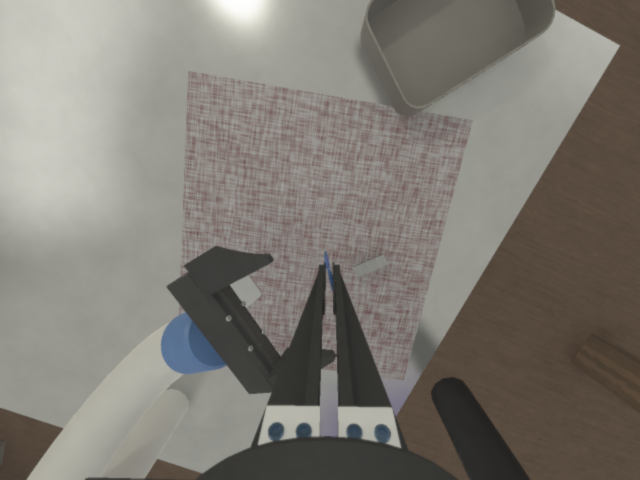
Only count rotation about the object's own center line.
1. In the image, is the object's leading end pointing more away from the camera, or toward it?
away
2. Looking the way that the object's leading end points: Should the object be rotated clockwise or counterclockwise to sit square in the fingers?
clockwise
